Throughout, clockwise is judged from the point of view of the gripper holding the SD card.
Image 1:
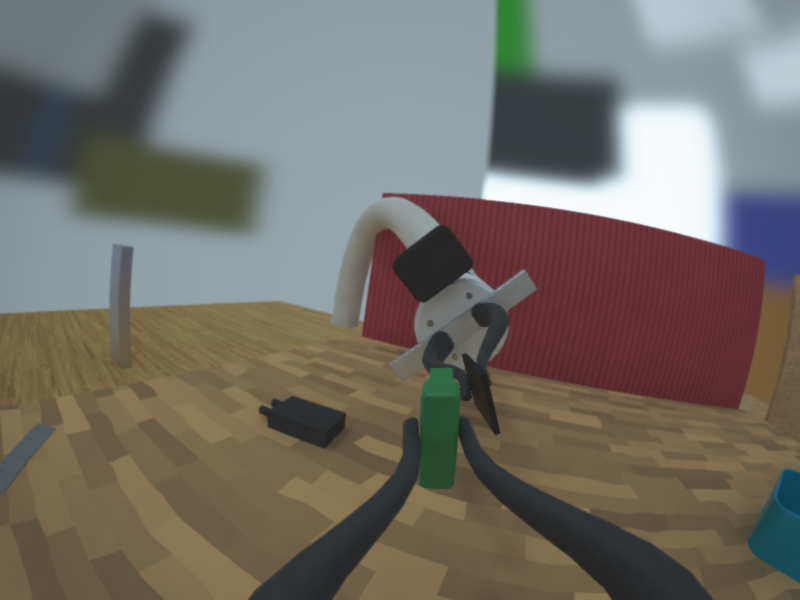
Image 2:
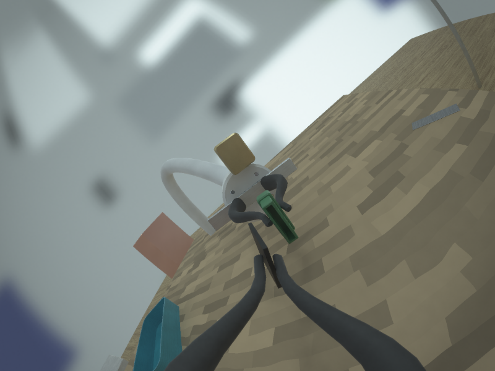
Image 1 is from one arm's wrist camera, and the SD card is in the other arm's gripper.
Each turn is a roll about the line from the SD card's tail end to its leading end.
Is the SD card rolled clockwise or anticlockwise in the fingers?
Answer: anticlockwise
